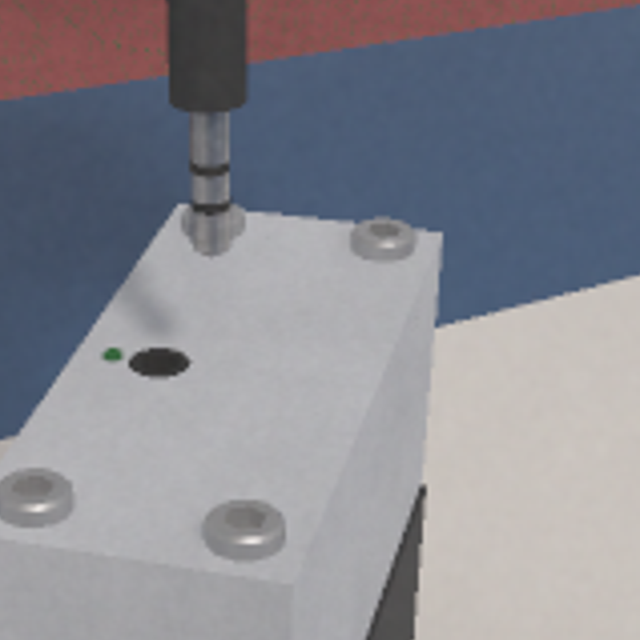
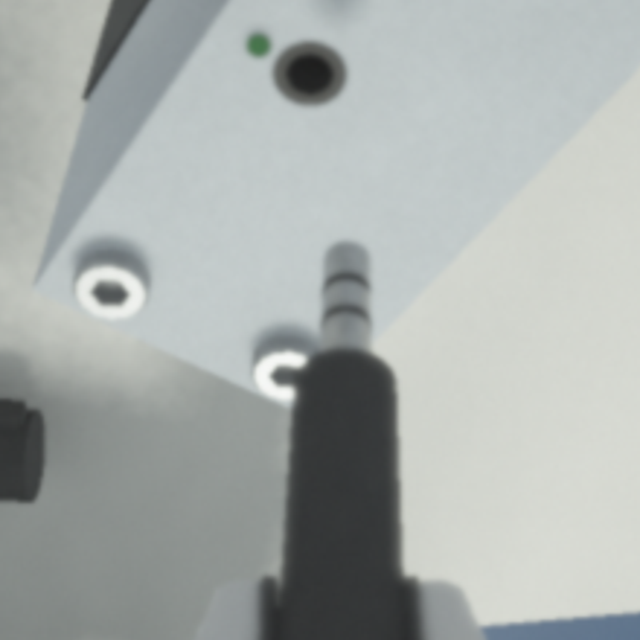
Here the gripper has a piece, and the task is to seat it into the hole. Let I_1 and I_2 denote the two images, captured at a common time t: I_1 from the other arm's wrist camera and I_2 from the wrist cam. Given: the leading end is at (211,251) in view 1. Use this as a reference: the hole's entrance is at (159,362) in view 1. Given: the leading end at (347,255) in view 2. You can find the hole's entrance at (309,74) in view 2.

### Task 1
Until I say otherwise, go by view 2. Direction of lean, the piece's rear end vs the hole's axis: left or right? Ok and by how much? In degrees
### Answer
1° left
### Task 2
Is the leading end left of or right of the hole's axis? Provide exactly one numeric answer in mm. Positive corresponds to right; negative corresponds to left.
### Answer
+3.0
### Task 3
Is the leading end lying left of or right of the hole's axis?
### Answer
right
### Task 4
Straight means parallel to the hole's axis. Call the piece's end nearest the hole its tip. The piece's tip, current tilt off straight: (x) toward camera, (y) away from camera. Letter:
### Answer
y
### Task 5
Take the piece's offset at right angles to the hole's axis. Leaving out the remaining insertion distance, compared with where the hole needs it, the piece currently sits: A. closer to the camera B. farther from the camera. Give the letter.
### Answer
B
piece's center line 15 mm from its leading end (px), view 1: (208,88)
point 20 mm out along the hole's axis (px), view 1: (157,167)
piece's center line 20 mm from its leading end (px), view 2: (344,453)
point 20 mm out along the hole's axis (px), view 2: (304,232)
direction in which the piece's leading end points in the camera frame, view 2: [0.01, -0.63, 0.77]
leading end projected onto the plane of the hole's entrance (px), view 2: (346,145)
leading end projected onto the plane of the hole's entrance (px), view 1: (210,390)
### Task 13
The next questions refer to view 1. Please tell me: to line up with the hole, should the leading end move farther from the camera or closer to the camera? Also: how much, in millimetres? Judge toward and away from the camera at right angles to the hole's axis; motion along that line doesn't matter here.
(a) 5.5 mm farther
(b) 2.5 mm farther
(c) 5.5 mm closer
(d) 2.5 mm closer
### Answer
a
